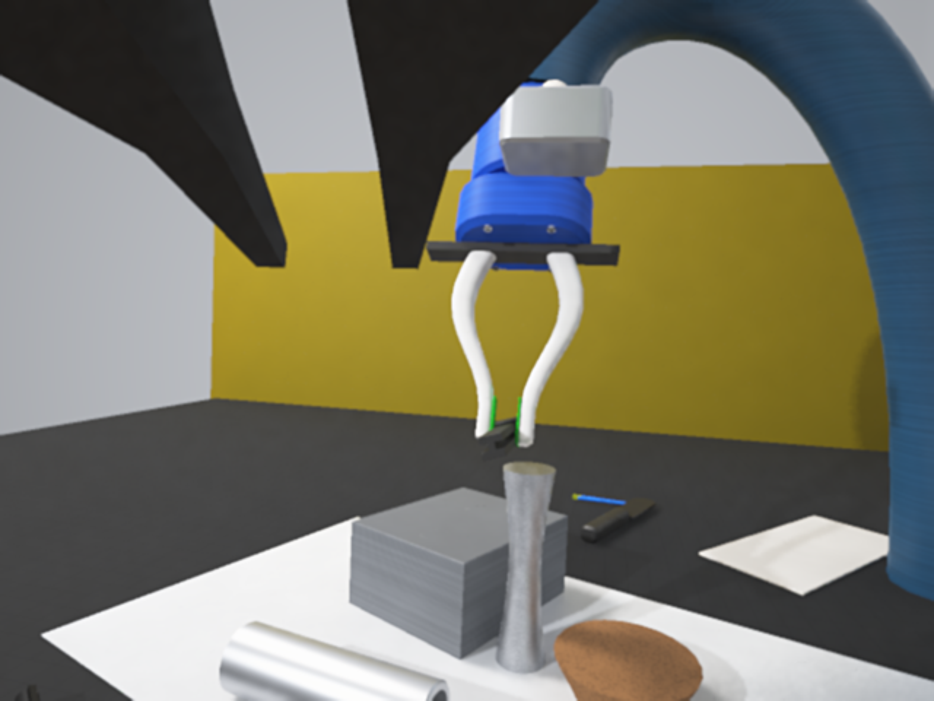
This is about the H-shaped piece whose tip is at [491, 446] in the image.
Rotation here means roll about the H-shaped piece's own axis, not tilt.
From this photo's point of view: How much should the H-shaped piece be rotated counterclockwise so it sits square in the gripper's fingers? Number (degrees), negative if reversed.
-16
